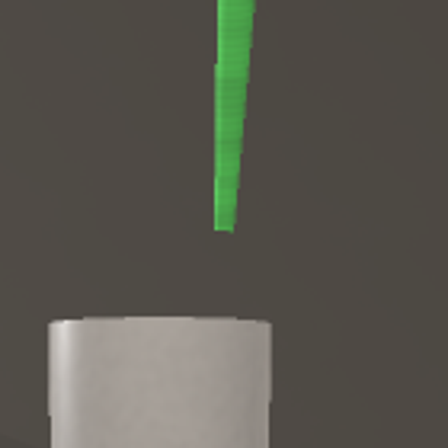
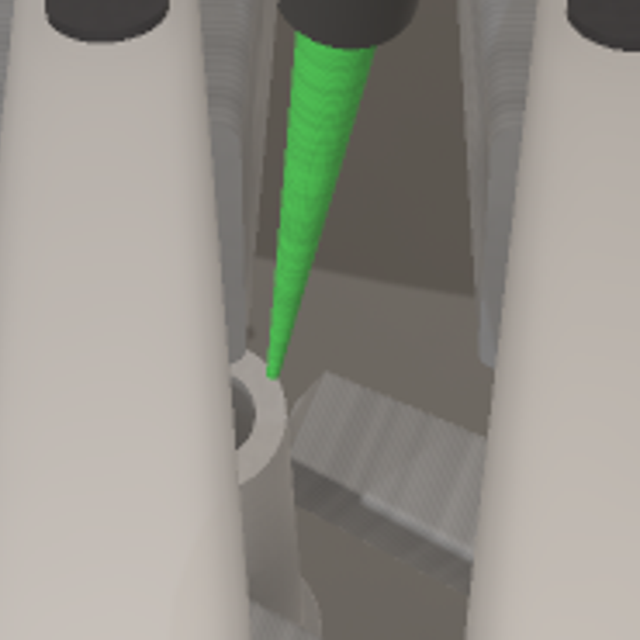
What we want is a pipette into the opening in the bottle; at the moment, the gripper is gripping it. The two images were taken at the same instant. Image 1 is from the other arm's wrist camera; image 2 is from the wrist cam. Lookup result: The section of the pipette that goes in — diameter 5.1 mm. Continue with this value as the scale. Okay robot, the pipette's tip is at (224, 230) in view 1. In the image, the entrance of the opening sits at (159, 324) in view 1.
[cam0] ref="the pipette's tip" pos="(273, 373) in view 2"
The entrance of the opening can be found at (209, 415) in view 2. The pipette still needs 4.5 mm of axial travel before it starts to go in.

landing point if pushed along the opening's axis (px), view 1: (223, 319)
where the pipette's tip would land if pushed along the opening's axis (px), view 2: (275, 396)
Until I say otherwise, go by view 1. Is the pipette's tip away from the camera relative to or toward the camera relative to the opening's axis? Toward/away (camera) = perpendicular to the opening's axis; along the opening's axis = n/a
toward
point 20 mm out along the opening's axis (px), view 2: (191, 306)
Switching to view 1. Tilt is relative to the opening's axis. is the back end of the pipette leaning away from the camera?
no
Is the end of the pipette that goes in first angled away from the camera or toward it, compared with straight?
away
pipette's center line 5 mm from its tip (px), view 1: (229, 130)
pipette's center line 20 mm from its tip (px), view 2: (294, 258)
